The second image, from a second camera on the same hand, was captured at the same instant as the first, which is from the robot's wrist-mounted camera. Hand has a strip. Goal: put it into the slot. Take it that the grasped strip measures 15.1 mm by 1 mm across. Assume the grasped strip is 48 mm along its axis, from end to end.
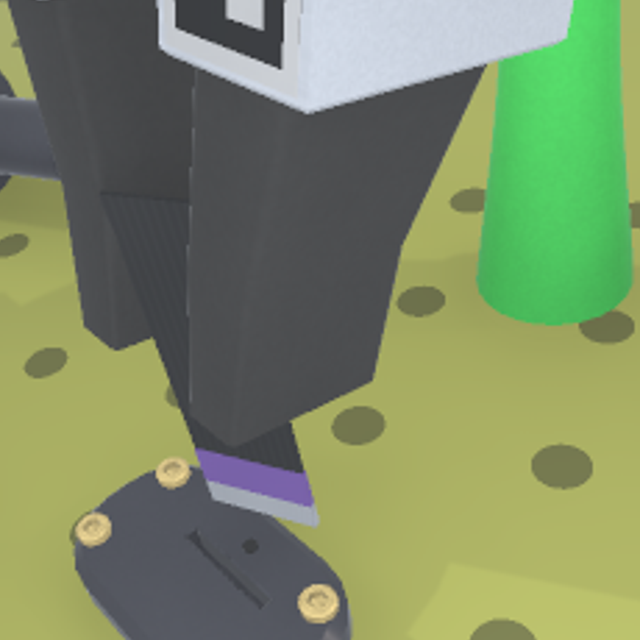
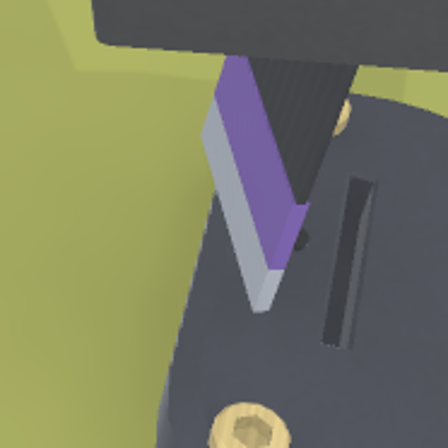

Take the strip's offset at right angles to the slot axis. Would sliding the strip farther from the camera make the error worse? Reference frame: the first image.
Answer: Yes

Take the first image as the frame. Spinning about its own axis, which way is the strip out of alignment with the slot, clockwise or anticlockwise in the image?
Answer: It's out anticlockwise.

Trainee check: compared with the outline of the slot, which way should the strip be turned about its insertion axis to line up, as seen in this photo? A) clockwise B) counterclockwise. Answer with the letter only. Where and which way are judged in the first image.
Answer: A

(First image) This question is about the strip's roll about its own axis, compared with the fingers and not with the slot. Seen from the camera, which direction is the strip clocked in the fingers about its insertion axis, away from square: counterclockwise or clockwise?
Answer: counterclockwise

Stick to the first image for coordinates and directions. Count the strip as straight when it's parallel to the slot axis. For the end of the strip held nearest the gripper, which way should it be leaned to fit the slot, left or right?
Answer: right

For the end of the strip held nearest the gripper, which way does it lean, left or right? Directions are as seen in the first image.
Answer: left

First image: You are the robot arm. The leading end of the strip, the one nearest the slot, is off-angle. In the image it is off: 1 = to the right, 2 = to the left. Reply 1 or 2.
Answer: 1

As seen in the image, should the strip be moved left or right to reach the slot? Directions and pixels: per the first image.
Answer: Left

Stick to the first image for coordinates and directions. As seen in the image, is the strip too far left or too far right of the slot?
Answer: Too far right
